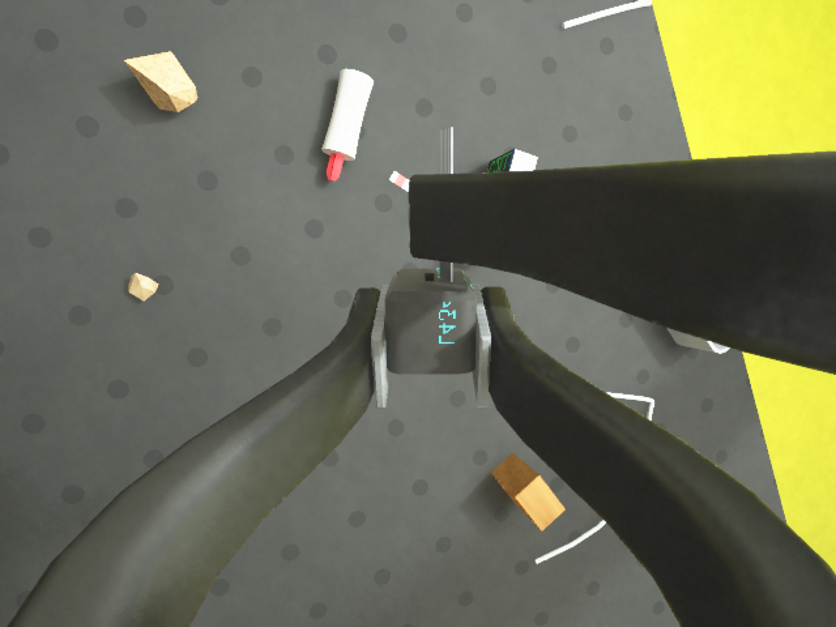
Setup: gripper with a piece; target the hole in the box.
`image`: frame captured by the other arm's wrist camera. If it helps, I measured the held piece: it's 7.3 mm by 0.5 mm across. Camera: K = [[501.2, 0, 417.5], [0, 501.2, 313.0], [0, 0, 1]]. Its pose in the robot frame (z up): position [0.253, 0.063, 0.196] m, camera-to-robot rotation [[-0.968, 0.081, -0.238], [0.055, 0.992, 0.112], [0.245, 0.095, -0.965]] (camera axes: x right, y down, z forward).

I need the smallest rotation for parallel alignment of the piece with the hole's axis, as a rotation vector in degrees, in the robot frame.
[0, 0, 0]

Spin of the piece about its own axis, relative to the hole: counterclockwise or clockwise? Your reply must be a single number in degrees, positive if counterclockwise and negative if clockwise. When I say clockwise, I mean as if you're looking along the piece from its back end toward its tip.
17

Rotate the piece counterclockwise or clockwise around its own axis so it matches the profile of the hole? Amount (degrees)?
clockwise, 17°

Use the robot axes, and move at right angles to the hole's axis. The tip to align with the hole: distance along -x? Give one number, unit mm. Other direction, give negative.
-3

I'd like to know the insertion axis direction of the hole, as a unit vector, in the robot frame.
[0.00, 0.99, -0.16]

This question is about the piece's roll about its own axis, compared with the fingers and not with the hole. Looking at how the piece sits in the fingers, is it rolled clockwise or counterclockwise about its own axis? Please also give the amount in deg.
clockwise, 31°
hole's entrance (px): [429, 277]
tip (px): [445, 278]
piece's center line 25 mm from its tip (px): [445, 152]
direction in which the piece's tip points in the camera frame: [0.01, 0.96, 0.27]
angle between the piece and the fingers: 90°
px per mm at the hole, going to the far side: 0.9

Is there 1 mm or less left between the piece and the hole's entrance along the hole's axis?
yes
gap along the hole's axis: 0 mm
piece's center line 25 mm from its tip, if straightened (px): [445, 152]
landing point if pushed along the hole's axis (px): [445, 279]
